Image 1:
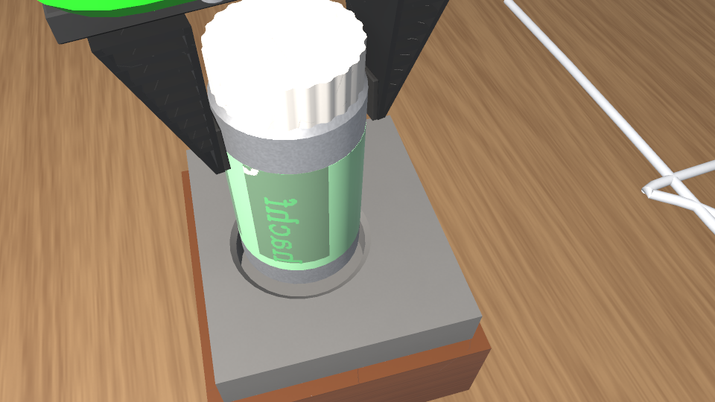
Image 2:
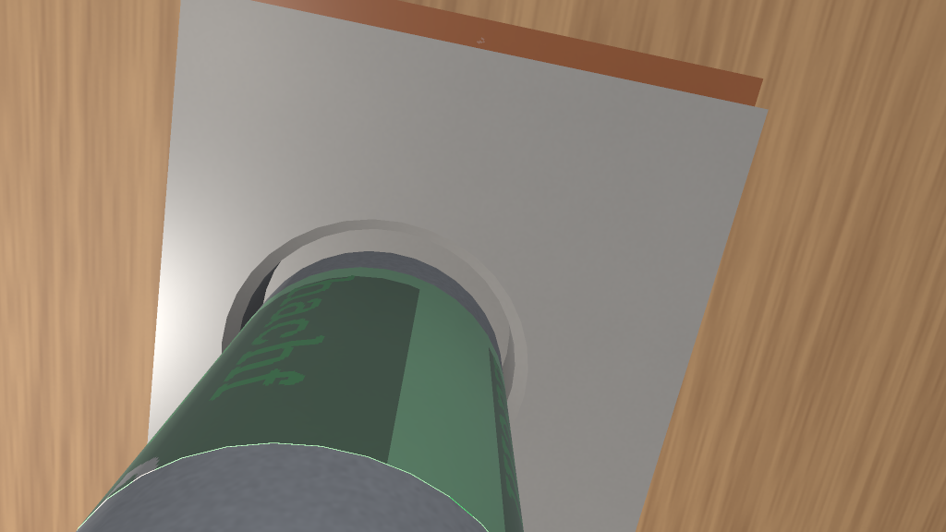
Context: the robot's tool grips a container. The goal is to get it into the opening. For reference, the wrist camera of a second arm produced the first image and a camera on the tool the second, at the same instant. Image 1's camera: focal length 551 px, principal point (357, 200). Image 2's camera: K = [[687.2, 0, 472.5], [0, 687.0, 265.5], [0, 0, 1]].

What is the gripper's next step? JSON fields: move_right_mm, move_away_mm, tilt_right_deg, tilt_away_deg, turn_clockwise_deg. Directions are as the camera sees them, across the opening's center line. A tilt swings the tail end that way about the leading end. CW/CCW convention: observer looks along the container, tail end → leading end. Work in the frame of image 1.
{"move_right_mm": 0.0, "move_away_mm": 0.0, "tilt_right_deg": 0, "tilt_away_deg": 0, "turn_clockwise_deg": 0}
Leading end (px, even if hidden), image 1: (301, 236)
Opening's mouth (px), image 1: (301, 236)
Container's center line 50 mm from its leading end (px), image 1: (292, 135)
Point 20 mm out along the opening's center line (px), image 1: (298, 201)
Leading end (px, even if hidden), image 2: (375, 369)
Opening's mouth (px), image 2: (375, 368)
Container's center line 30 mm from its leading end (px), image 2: (345, 475)
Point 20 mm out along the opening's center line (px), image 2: (357, 431)
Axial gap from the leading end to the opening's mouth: 0.2 mm
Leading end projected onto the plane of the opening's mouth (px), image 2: (375, 368)
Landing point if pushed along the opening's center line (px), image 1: (301, 236)
